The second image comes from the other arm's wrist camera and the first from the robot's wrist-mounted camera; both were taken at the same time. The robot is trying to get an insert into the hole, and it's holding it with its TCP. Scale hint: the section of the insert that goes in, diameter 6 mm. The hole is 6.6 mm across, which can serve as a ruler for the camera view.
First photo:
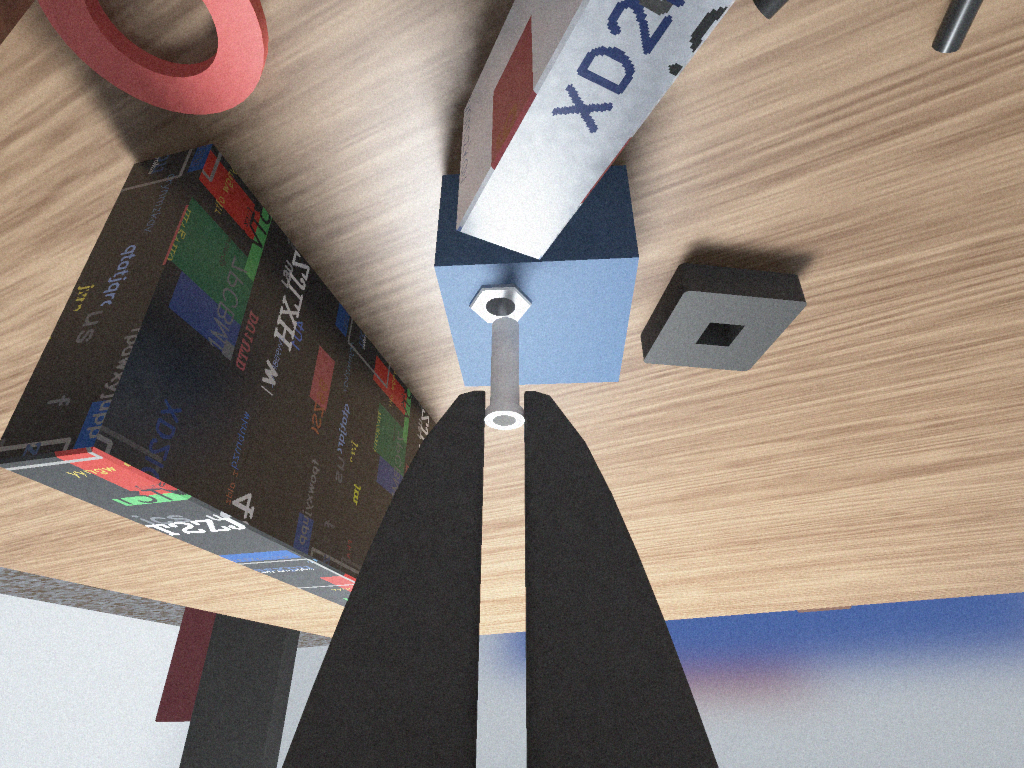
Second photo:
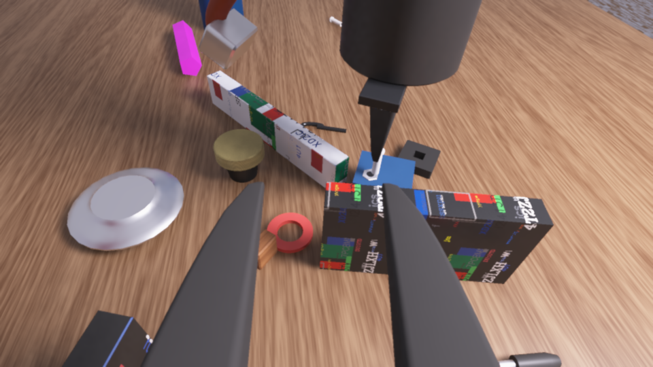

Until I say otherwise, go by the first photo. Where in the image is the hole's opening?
(500,306)
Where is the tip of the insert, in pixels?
(505,325)
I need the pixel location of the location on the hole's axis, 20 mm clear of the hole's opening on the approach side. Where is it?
(499,384)
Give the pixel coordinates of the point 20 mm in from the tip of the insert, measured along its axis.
(504,403)
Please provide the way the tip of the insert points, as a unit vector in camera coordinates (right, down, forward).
[0.00, -0.86, 0.51]
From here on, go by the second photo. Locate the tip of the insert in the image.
(375,172)
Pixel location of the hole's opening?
(370,174)
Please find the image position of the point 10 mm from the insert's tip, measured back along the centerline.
(376,163)
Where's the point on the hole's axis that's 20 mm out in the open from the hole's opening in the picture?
(373,156)
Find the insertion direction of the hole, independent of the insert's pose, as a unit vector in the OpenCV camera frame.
[-0.05, 0.69, 0.72]
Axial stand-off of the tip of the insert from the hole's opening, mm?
2.5 mm
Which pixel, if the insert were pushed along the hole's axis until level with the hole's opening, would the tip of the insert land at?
(374,174)
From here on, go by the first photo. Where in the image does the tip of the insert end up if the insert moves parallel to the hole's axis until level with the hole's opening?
(505,316)
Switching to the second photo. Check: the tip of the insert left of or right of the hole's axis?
Right
